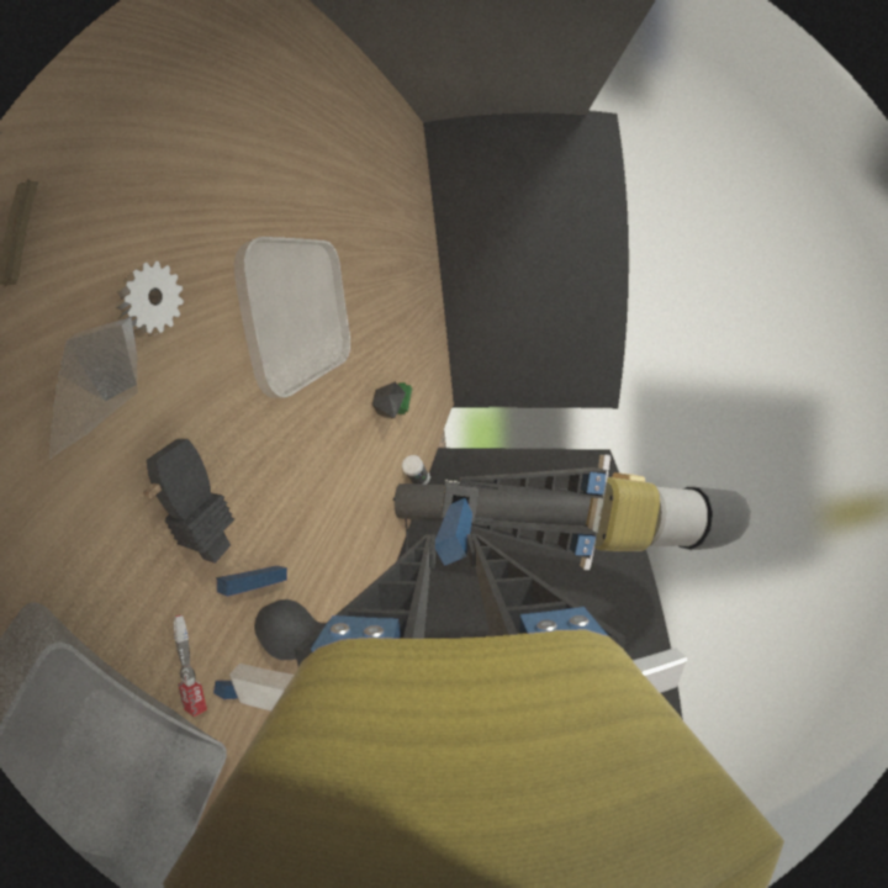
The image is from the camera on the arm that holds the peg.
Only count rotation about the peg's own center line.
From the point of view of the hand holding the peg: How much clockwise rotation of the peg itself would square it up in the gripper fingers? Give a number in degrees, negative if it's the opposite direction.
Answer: +25.8
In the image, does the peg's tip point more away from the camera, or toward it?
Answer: Away
